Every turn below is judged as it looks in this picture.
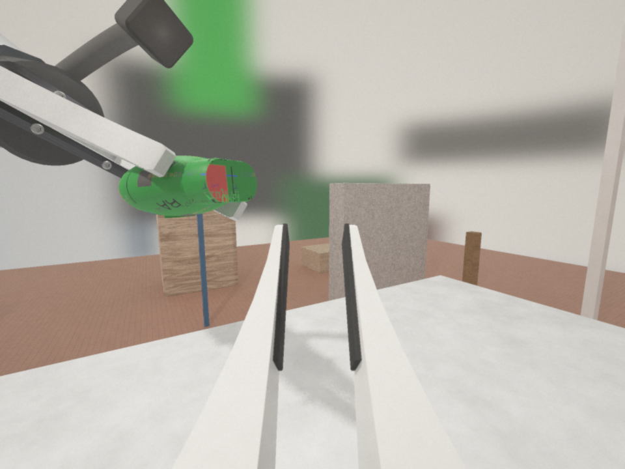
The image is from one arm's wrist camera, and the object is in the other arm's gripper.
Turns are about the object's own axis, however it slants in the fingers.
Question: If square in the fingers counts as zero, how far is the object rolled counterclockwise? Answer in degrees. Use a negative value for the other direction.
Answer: 27
